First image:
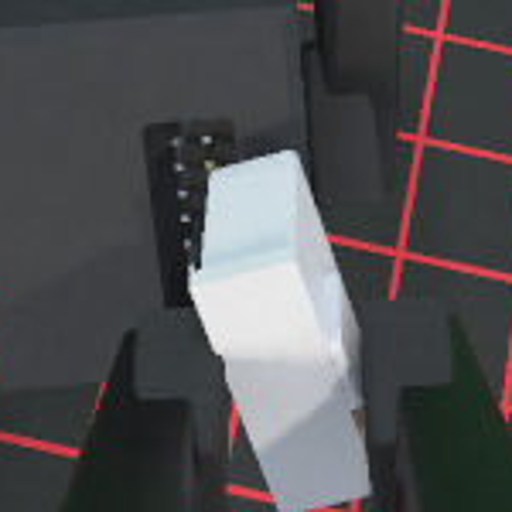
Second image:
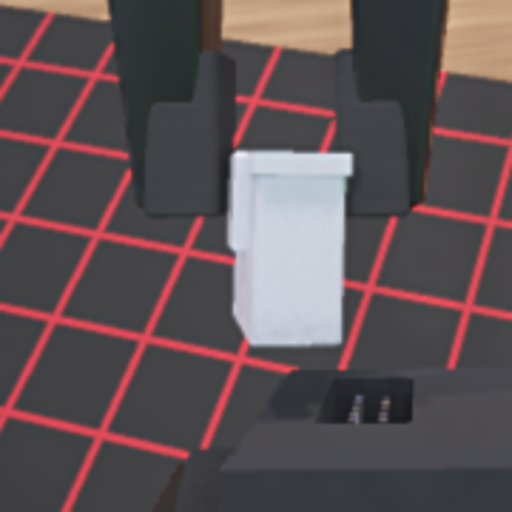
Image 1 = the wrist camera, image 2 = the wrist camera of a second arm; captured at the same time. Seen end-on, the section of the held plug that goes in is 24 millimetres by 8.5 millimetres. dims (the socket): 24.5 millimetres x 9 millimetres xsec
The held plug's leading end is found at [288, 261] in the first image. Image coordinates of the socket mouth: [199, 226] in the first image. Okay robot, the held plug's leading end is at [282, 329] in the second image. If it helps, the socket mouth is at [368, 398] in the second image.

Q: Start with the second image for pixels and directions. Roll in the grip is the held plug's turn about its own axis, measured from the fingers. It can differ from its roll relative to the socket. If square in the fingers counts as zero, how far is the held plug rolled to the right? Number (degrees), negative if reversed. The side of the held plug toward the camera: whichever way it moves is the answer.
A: +15
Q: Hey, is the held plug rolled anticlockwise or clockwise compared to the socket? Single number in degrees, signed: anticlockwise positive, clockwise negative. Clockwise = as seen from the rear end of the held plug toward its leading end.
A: +13
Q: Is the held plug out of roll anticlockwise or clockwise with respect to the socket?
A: Anticlockwise
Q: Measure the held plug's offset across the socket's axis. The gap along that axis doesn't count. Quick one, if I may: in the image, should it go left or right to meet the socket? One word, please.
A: right
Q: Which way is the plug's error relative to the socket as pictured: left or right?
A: Left
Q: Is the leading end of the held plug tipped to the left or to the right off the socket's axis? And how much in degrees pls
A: Left, 1°
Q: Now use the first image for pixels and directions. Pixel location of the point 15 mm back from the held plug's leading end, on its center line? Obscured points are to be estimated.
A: [288, 370]
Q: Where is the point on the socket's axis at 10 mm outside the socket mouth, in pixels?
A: [195, 290]
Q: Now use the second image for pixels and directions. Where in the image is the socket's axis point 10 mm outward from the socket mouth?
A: [369, 298]
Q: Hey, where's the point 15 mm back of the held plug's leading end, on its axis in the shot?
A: [287, 181]
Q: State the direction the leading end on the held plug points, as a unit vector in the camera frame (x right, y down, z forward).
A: [-0.02, 1.00, -0.09]
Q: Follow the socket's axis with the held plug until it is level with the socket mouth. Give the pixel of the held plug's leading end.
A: [282, 399]
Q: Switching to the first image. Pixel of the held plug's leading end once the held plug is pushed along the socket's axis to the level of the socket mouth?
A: [287, 218]
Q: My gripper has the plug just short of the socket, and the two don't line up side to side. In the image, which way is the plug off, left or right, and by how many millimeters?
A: Right, 8.7 mm
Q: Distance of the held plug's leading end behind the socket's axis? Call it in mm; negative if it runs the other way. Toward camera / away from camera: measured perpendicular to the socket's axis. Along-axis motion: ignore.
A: -1.0
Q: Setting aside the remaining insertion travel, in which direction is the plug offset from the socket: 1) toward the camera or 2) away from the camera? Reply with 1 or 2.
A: 1
